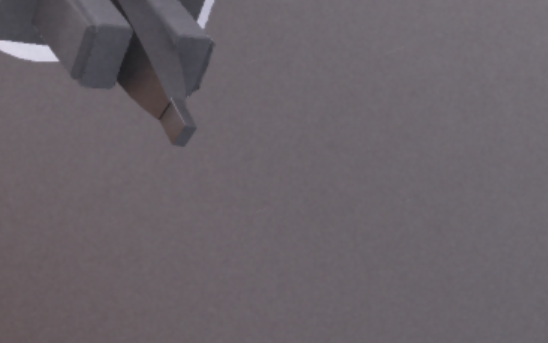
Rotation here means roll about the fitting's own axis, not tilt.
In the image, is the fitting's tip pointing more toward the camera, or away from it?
Toward
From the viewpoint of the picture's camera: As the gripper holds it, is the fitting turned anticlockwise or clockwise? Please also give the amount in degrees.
7° clockwise
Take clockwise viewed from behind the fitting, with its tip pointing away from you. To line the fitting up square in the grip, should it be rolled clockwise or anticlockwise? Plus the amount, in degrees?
7° clockwise
